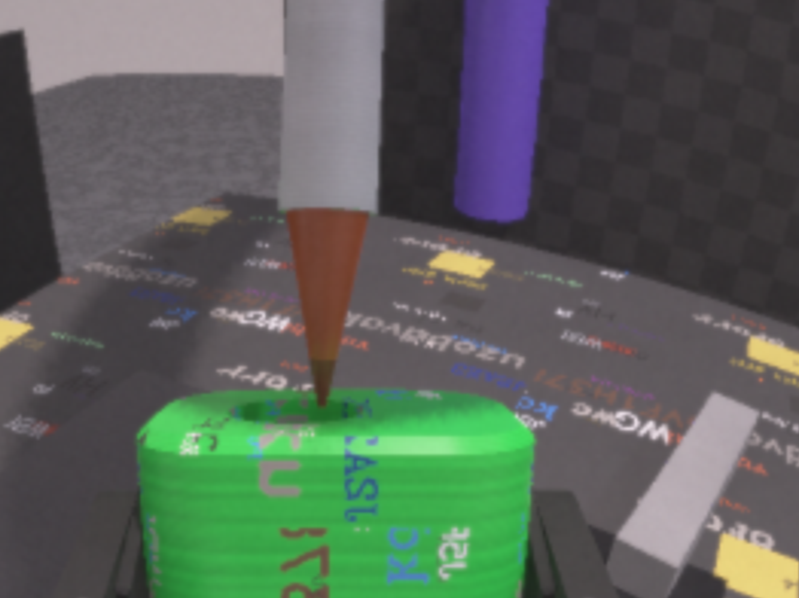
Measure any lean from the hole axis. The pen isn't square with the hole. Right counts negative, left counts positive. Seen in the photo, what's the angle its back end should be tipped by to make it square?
2°
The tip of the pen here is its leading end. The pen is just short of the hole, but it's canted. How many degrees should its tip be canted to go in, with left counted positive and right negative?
-2°
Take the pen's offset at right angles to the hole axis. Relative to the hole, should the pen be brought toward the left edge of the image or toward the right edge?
It should be brought toward the left edge.
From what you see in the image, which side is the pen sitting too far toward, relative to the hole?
The right
